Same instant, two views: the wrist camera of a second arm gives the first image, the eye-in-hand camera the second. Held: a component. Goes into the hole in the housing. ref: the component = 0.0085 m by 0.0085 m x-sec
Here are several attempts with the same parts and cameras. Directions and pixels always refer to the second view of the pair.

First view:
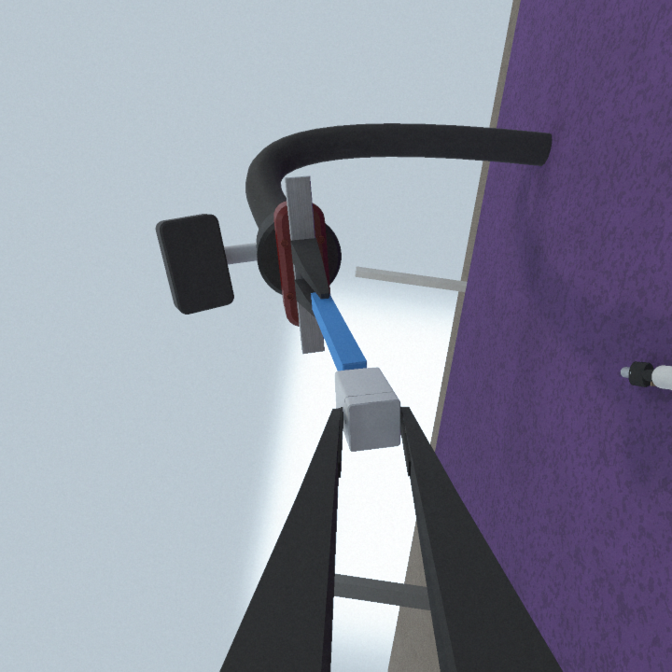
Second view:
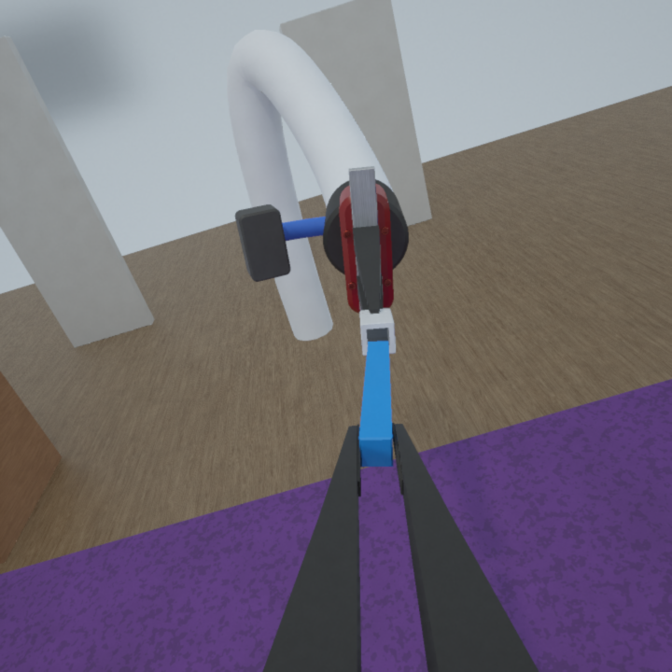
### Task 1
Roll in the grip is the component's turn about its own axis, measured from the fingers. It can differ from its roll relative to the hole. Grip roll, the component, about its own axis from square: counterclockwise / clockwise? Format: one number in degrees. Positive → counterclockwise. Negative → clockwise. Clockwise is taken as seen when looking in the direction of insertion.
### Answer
0.0
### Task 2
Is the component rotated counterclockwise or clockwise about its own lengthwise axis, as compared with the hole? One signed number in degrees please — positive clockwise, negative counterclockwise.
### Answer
1.5
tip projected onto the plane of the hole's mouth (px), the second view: (377,342)

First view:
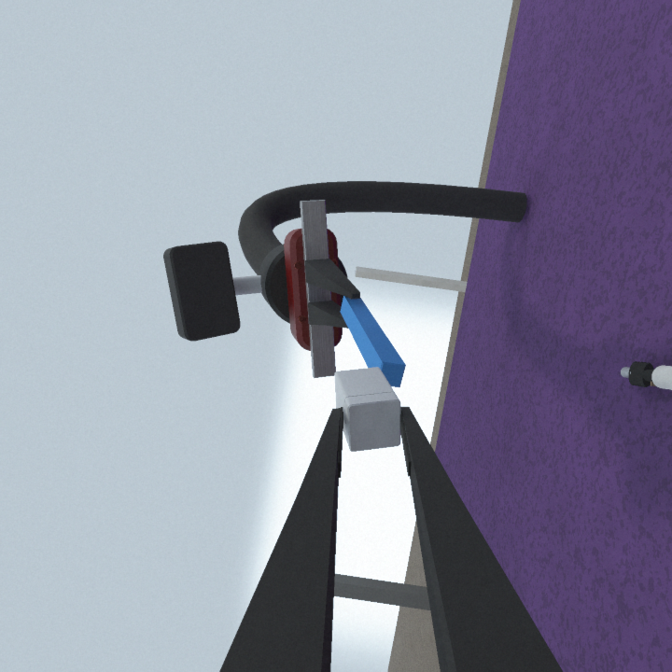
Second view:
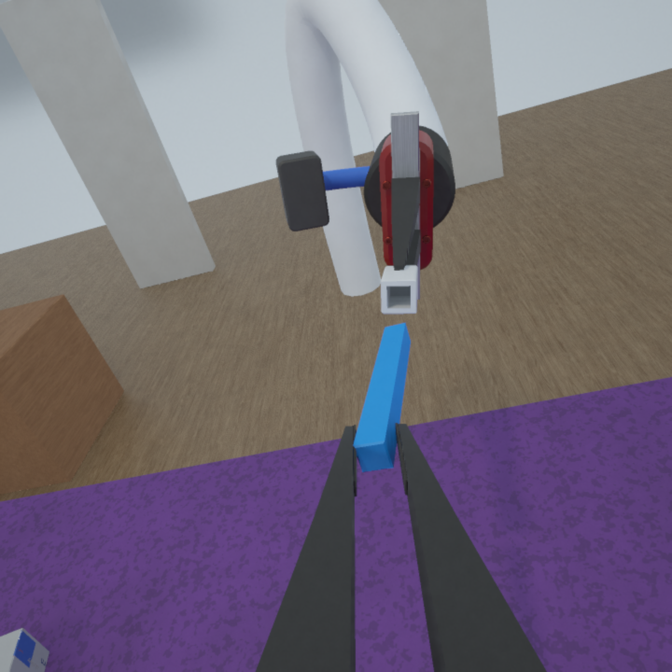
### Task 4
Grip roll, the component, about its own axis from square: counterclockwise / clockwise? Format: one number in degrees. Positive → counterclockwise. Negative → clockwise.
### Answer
13.9
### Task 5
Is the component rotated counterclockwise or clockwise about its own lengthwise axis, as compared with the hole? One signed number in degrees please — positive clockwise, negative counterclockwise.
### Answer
-14.1
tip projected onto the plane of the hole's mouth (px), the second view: (398,327)
